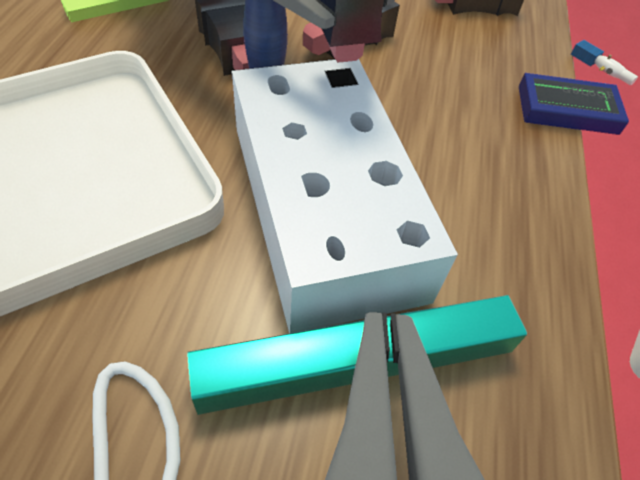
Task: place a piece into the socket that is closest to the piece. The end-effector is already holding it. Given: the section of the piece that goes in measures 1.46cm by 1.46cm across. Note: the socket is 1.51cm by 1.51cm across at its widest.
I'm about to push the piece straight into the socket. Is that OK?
Yes. It's lined up and straight, so push it straight in.
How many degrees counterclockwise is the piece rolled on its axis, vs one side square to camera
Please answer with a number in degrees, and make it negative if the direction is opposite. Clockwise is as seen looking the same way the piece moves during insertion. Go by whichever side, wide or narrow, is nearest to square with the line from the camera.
20.8
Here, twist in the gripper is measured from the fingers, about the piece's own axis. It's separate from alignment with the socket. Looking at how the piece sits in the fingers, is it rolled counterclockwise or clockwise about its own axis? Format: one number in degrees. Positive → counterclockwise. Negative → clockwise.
-22.1
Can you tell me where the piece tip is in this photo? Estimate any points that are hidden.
(343, 55)
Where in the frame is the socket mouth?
(341, 77)
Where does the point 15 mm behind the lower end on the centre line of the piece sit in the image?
(347, 29)
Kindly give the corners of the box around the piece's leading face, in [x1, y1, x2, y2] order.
[331, 48, 356, 62]
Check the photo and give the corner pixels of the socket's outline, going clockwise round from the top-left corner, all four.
(324, 70), (350, 67), (359, 84), (331, 88)
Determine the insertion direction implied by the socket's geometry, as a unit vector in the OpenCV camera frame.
[-0.07, 0.59, 0.81]
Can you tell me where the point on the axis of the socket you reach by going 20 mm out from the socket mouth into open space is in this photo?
(345, 44)
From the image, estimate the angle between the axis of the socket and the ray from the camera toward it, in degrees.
53.6
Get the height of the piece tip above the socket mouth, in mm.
13.4
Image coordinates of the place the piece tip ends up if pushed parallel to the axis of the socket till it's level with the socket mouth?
(341, 77)
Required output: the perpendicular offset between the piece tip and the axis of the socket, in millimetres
0.1
